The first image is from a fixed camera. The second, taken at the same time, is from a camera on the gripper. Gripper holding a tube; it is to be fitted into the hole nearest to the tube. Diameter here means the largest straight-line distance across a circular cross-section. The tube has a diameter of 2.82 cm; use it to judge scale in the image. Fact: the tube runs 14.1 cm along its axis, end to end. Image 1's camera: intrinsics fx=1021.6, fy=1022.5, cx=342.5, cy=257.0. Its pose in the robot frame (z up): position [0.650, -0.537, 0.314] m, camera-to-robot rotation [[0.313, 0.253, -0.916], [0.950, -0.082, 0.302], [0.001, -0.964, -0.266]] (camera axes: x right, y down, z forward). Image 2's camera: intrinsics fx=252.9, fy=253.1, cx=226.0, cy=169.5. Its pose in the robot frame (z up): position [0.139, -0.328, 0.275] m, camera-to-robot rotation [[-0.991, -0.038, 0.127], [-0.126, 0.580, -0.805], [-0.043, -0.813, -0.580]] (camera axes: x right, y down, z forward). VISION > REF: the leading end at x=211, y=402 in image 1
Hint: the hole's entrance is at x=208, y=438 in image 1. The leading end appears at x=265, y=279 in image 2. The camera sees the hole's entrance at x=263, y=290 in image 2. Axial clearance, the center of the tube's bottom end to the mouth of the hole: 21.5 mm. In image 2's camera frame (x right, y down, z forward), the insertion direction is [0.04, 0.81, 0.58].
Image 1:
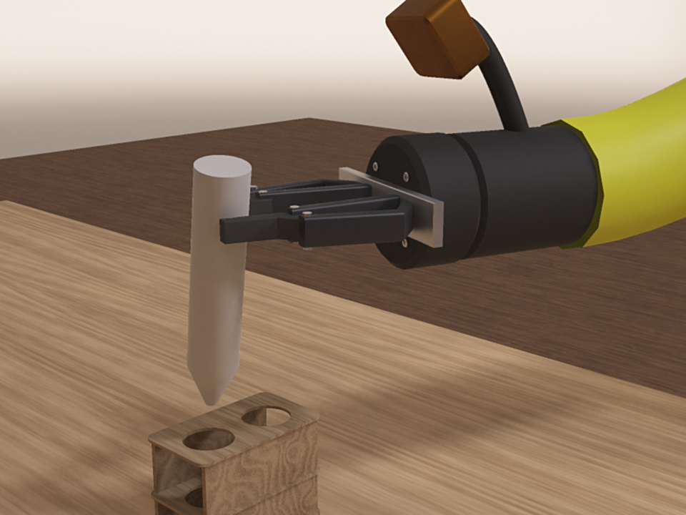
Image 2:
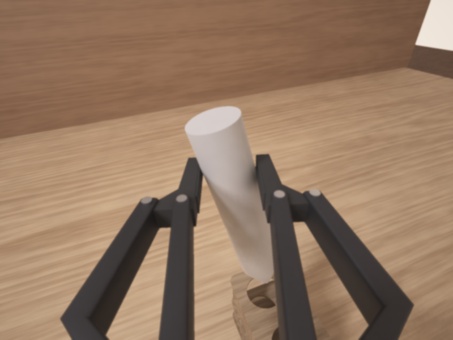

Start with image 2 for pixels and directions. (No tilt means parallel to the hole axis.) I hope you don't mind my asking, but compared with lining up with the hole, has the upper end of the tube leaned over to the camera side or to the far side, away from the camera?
Camera side
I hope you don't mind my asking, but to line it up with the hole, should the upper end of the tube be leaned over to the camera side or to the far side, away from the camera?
Far side
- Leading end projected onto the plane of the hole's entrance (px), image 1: x=212, y=437
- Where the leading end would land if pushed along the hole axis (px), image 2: x=264, y=293
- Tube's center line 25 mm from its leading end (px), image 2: x=259, y=260
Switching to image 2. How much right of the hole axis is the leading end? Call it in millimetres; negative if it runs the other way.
1
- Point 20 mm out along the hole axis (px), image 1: x=207, y=405
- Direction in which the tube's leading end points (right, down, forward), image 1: [-0.10, 0.88, 0.46]
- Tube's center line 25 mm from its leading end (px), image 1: x=213, y=364
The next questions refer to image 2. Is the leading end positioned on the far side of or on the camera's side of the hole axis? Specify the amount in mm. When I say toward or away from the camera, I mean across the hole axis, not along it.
2 mm to the camera's side
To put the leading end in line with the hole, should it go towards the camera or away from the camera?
Away
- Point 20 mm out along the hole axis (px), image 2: x=265, y=277
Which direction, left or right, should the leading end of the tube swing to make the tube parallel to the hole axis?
Left
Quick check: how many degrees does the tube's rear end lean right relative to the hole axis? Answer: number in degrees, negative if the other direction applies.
-13
